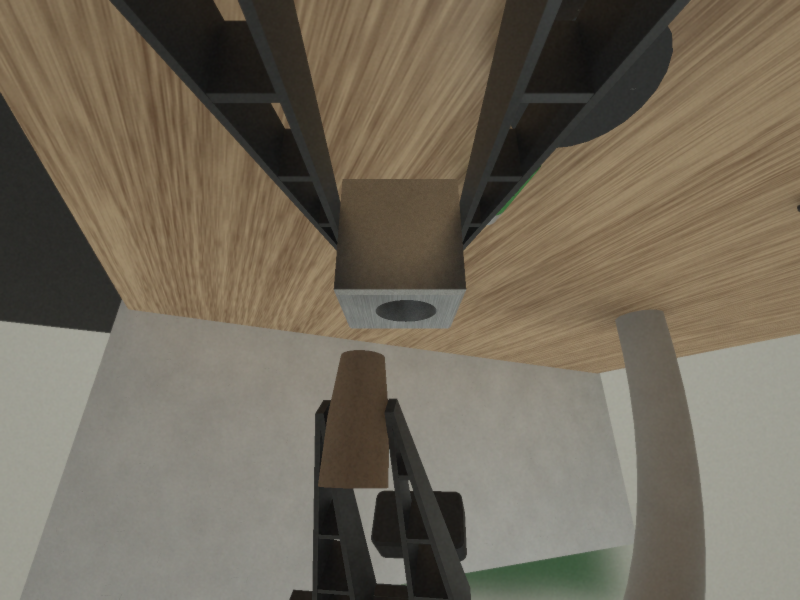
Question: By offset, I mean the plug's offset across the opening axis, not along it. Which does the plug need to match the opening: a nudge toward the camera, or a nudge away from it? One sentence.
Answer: It needs a nudge toward the camera.
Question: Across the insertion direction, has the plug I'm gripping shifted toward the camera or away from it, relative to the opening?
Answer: It has shifted away from the camera.
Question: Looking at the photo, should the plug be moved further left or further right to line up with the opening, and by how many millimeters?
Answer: Further right, 14 mm
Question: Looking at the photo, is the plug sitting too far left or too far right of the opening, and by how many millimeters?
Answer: Too far left, 14 mm
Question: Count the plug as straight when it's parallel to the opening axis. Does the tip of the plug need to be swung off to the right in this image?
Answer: No.
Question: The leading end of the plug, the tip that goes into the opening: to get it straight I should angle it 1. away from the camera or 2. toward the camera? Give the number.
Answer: 2
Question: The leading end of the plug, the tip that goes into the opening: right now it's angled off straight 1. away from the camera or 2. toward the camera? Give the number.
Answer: 1
